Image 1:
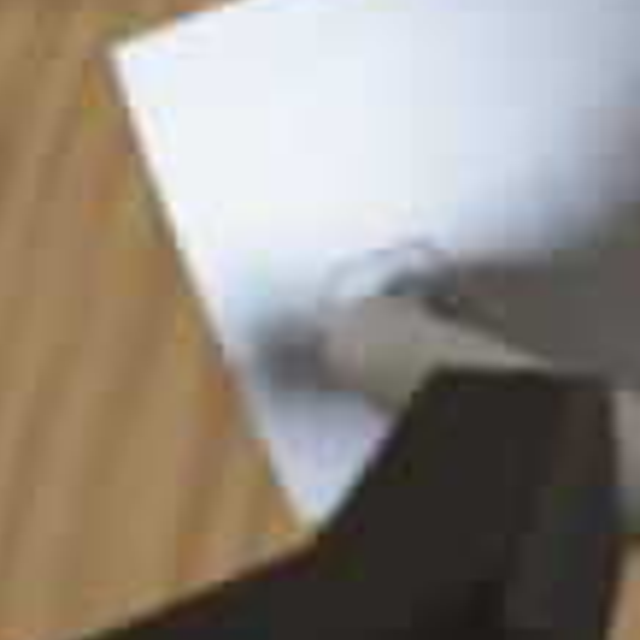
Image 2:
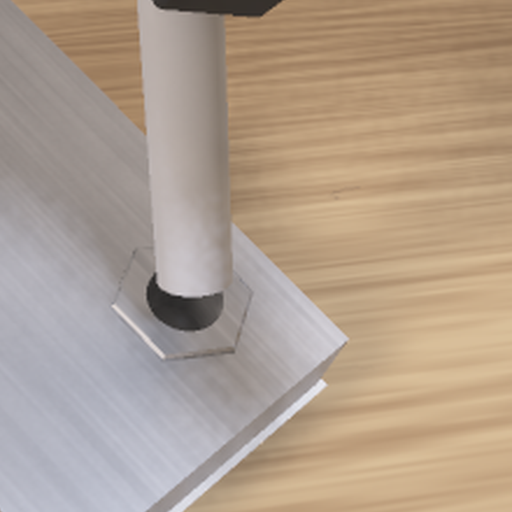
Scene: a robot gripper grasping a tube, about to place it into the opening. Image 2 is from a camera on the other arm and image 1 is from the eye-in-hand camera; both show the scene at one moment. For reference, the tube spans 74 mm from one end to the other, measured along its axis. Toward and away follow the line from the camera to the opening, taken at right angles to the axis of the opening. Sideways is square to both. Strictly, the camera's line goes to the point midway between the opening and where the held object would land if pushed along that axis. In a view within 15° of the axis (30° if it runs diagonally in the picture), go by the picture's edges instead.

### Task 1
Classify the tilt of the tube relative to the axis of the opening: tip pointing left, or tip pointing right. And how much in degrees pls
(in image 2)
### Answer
Right, 22 degrees
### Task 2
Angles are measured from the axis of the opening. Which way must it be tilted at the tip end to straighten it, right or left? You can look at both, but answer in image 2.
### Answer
left
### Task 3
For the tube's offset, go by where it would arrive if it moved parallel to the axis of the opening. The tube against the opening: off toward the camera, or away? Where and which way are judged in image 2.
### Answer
toward the camera
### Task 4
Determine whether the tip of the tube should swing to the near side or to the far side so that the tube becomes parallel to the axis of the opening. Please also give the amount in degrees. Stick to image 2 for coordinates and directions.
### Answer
Far side, 27 degrees
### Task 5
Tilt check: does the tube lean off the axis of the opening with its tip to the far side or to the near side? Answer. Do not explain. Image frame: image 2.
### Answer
Near side
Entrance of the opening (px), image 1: x=406, y=337
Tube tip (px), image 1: x=369, y=344
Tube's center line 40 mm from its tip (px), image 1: x=631, y=469
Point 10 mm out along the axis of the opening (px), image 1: x=393, y=365
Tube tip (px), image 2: x=195, y=279
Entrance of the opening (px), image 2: x=185, y=297
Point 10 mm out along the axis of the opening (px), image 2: x=201, y=257
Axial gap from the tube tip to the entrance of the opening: 9.1 mm
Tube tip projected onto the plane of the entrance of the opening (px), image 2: x=180, y=314
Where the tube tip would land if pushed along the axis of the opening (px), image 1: x=383, y=320
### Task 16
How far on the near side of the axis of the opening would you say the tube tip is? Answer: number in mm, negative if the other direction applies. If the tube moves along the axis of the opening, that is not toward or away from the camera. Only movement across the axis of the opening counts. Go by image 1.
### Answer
0.4
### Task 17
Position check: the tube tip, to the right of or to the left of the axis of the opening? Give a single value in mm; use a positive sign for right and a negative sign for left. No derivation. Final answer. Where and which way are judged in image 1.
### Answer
-2.8
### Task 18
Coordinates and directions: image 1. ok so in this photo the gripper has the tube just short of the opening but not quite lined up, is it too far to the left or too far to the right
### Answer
too far to the left
